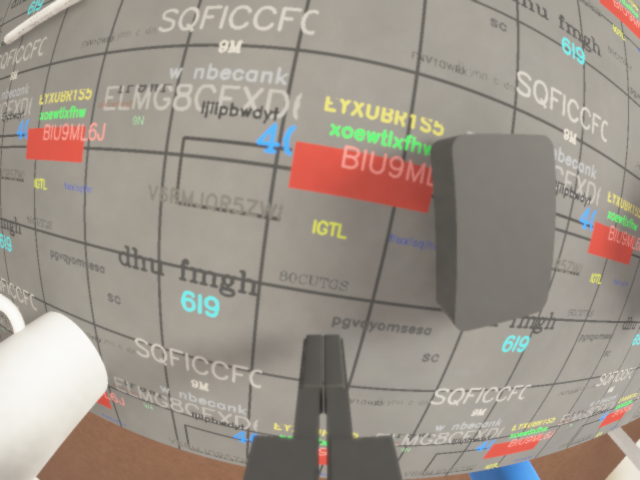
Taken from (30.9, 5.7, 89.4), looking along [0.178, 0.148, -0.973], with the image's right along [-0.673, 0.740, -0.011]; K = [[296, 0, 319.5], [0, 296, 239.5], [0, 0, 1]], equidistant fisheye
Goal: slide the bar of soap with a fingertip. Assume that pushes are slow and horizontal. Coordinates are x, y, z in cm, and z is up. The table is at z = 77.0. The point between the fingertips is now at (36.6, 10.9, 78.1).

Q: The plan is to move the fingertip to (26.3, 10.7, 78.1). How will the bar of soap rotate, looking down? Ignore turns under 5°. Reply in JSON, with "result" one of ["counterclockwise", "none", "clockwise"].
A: {"result": "clockwise"}

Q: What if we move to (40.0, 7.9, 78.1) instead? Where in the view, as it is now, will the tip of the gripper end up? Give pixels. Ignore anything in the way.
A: (227, 352)

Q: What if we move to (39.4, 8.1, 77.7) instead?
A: (239, 344)

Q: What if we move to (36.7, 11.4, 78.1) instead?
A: (329, 355)
